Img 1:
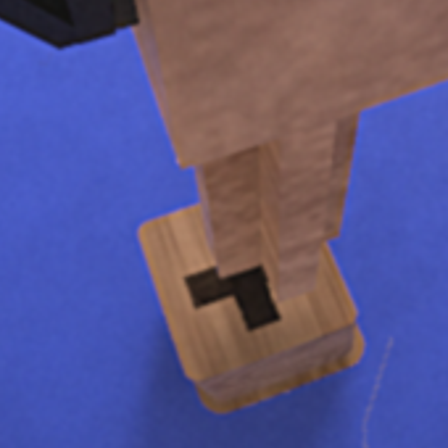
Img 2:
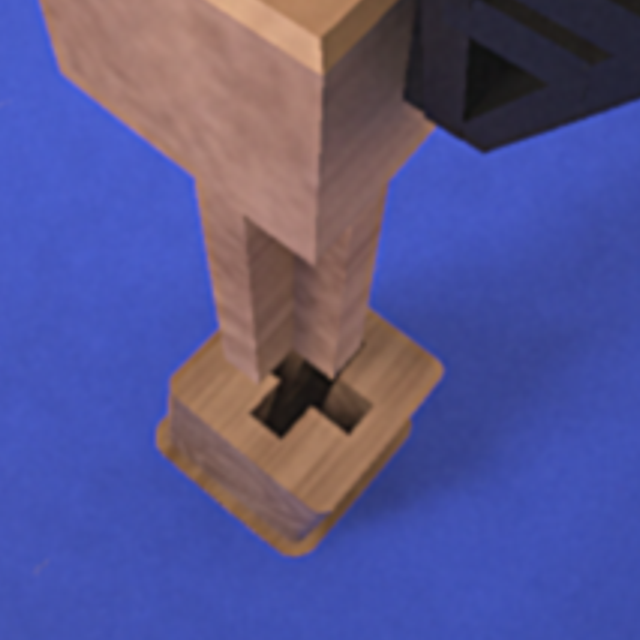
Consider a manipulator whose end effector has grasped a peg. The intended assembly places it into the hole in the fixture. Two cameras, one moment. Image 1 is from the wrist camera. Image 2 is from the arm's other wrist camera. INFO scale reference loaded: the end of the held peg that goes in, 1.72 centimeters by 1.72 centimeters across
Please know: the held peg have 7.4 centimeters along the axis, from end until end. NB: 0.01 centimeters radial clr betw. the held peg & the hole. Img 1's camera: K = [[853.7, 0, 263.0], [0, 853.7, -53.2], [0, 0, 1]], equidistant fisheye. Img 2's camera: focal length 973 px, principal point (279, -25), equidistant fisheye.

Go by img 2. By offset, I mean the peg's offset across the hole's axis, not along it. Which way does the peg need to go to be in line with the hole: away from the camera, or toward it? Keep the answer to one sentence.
It needs to go toward the camera.
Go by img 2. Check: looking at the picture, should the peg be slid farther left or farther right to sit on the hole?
Farther right
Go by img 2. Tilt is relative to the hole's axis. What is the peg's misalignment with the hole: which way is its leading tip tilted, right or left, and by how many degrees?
Right, 6 degrees
